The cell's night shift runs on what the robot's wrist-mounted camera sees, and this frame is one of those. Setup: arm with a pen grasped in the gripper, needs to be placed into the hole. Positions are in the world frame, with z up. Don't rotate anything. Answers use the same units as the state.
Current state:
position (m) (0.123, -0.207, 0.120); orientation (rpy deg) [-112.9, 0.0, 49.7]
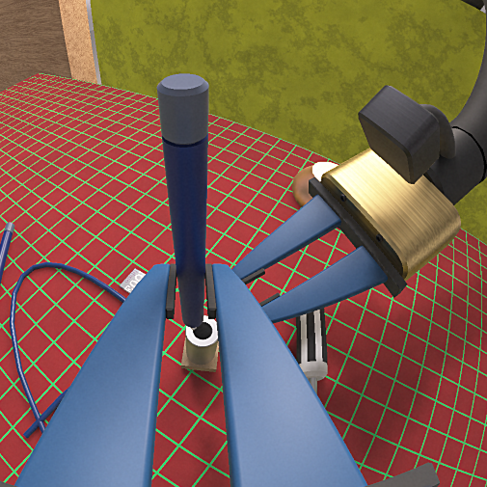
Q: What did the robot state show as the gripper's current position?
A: (0.123, -0.207, 0.120)
